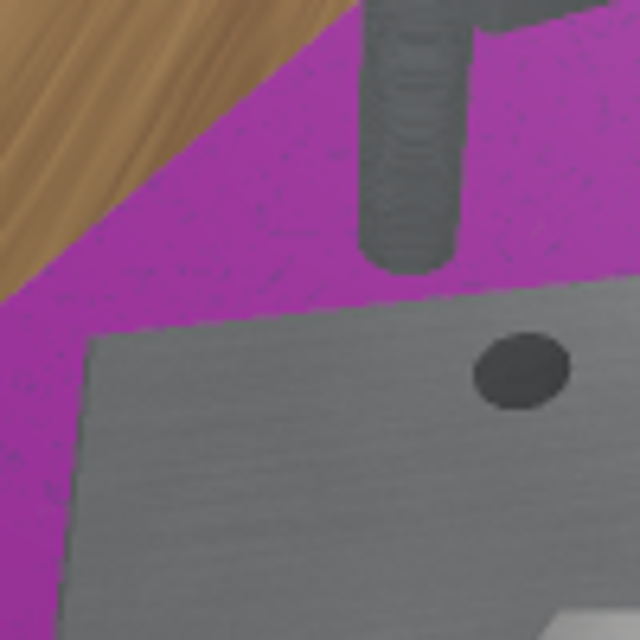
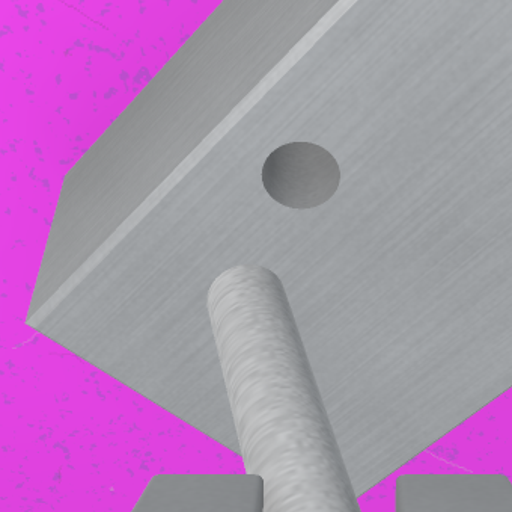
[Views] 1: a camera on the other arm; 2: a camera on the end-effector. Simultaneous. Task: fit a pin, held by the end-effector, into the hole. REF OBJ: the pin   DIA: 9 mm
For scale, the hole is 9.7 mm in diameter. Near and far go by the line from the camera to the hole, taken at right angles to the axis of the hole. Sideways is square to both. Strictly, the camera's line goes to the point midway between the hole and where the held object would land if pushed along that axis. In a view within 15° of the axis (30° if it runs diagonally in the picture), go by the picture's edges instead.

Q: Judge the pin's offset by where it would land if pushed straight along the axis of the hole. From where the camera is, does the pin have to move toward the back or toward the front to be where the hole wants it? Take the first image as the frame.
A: front
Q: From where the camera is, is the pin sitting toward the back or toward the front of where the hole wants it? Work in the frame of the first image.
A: back
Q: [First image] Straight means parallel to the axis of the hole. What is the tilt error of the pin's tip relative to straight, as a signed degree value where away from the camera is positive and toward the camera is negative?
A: +5°
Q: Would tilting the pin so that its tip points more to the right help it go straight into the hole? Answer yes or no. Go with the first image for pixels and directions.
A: yes
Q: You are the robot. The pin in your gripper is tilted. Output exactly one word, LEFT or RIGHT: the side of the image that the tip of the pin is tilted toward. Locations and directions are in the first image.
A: LEFT
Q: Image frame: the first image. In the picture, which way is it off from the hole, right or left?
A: left
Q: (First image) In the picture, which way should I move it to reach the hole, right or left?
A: right
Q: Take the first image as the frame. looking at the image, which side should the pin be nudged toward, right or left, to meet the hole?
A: right
